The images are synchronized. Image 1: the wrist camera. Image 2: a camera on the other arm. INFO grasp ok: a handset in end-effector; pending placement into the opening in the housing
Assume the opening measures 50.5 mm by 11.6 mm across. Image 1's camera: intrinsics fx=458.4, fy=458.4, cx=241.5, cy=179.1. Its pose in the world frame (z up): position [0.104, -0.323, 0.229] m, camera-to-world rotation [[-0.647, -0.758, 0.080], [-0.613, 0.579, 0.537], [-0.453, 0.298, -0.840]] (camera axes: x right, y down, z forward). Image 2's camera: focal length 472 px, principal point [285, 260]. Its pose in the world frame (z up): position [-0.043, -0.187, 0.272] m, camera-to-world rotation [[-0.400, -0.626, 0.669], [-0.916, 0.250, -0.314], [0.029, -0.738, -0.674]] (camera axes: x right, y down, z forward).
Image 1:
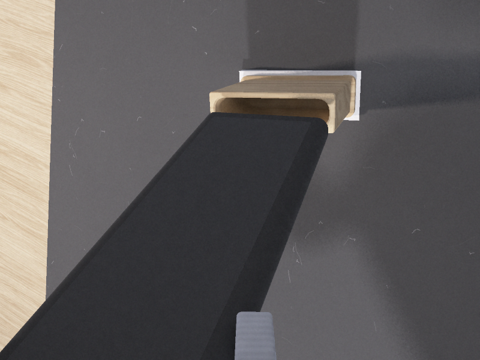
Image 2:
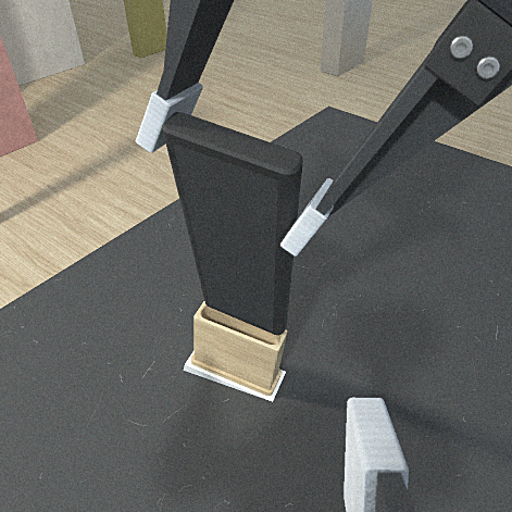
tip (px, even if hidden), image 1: [265, 125]
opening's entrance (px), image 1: [269, 112]
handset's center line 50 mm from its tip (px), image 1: [219, 199]
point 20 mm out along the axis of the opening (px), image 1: [254, 121]
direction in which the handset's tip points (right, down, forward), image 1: [0.33, -0.55, 0.77]
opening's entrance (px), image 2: [240, 323]
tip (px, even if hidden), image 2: [245, 313]
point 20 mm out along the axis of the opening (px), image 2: [243, 302]
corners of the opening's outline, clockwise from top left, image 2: [207, 302], [283, 331], [276, 346], [198, 315]
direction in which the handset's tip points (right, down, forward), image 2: [-0.04, 0.52, 0.86]
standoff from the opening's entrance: 14.7 mm
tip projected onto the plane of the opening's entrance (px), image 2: [243, 328]
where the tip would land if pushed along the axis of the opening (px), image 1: [276, 118]

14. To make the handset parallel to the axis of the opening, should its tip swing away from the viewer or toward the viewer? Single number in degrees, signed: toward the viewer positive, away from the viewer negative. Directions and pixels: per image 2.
14

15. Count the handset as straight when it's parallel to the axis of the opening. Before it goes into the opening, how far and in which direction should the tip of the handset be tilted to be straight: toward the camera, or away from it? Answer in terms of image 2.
14° toward the camera

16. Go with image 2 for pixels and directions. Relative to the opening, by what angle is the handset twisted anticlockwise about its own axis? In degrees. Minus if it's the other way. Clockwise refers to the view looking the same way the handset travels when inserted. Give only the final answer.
-1

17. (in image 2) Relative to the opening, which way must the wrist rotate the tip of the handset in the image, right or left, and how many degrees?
Left, 5 degrees

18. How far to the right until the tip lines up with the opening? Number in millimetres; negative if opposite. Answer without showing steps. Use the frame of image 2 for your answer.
-1.9

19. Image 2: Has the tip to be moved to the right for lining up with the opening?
no

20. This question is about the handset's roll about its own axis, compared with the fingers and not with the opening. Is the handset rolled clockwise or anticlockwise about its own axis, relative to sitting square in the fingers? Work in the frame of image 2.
anticlockwise

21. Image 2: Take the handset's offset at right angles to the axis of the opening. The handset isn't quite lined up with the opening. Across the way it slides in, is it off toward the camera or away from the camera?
toward

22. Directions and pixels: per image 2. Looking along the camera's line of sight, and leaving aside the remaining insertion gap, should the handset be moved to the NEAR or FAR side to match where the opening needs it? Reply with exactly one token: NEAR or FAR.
FAR

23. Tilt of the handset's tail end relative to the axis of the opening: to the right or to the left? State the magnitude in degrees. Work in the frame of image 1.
right, 1 degree
